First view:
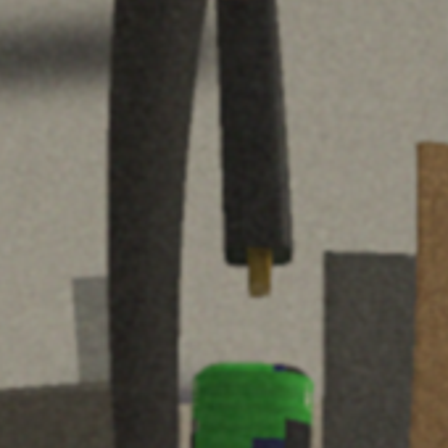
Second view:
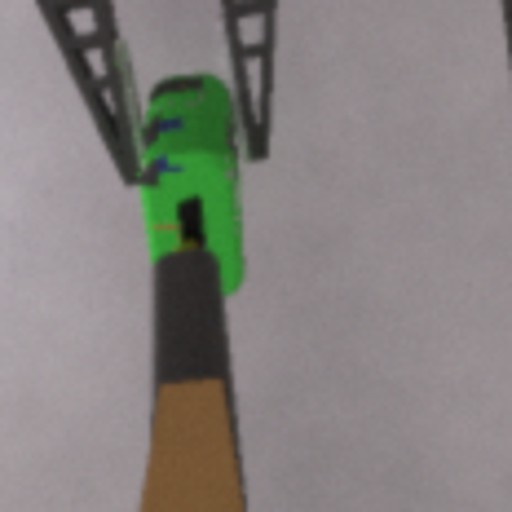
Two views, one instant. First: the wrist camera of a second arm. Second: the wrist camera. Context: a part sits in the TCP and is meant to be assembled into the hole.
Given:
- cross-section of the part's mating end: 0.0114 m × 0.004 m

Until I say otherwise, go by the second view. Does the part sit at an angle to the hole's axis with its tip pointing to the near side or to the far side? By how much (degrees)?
7.4 deg to the far side
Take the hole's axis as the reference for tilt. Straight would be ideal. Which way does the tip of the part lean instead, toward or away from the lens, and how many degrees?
Away from the lens, 7.4°
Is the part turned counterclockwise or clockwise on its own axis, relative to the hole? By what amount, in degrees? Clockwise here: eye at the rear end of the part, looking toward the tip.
1.4 deg counterclockwise
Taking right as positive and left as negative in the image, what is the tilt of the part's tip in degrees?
-2.1°
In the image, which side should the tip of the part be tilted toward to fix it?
Right
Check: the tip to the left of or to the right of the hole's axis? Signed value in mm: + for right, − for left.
-0.4
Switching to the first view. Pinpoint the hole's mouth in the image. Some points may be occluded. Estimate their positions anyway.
(255, 382)
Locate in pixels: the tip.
(259, 290)
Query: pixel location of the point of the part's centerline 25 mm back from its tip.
(254, 165)
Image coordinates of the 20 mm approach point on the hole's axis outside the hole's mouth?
(258, 276)
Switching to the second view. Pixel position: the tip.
(188, 267)
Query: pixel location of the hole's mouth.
(191, 223)
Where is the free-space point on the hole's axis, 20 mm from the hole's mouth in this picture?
(190, 279)
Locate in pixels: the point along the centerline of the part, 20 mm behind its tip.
(190, 318)
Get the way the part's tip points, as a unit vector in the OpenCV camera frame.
[-0.02, -0.51, 0.86]
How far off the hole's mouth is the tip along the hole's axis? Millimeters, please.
16.9 mm
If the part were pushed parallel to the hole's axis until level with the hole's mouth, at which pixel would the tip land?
(189, 220)
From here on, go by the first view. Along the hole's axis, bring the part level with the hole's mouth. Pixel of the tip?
(257, 381)
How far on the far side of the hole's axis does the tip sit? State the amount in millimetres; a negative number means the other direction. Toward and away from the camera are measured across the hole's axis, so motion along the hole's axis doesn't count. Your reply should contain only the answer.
-0.7
